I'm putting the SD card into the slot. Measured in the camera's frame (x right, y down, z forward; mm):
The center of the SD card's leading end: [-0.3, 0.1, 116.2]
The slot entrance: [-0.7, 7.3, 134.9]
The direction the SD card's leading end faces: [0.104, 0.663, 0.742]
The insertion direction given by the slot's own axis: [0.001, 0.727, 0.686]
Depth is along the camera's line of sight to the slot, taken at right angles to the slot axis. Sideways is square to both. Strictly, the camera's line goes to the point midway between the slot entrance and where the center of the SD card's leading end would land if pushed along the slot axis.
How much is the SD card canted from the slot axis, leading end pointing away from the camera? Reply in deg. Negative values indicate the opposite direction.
5
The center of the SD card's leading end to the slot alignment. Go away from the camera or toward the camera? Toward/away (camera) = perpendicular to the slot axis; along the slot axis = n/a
Away
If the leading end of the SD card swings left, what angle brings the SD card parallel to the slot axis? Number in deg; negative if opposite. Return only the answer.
6
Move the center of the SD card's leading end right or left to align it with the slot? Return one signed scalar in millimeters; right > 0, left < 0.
-0.4
